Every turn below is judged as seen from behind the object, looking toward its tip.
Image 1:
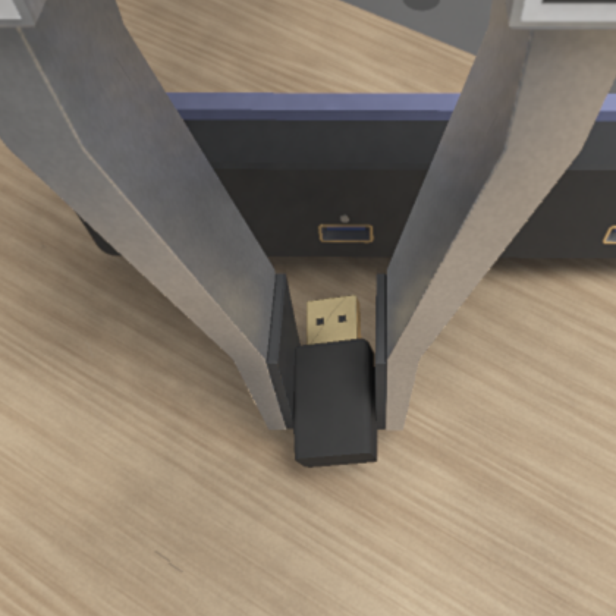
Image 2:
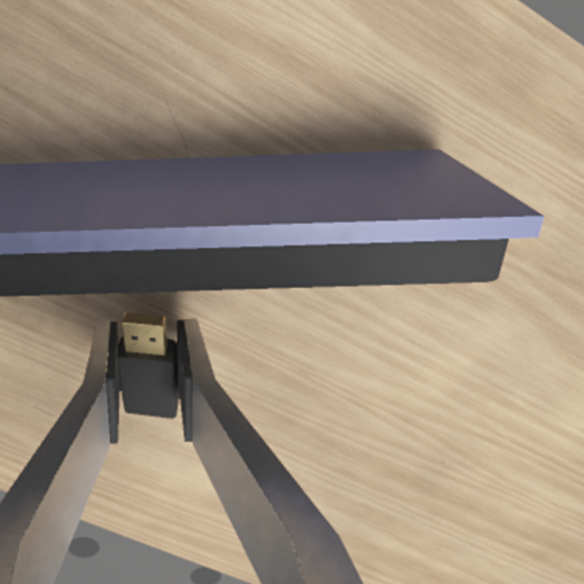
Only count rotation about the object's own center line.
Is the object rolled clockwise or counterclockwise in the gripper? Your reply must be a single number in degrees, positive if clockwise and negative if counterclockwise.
-11
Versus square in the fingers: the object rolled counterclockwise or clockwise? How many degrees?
11° counterclockwise
